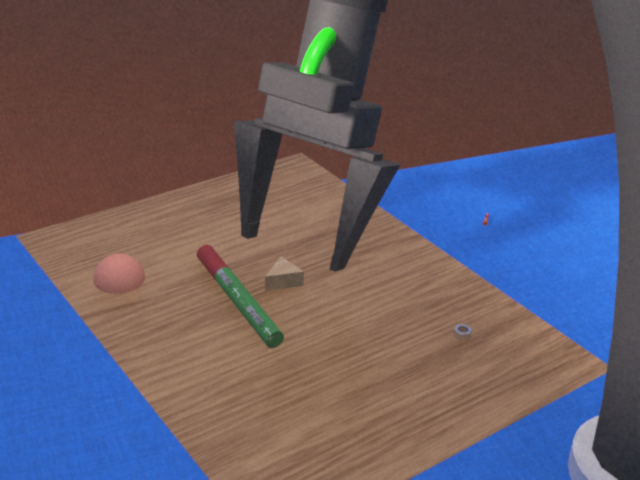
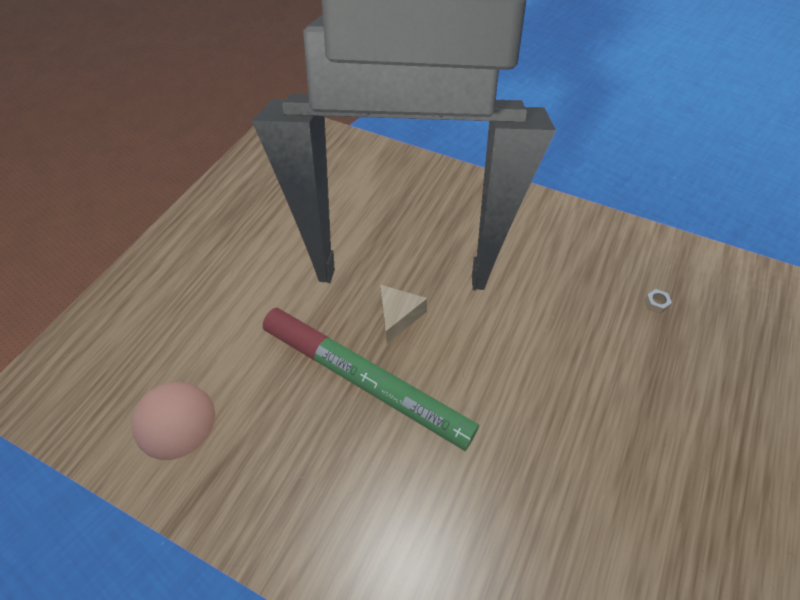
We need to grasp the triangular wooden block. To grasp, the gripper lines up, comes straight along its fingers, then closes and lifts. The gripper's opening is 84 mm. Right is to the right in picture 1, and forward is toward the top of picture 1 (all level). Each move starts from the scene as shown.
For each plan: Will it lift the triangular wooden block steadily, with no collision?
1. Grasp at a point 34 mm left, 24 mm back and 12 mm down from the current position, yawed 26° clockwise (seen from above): No.
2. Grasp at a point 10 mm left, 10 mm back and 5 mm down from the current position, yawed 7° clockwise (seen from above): No.
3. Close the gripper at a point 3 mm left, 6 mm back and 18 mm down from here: Yes.
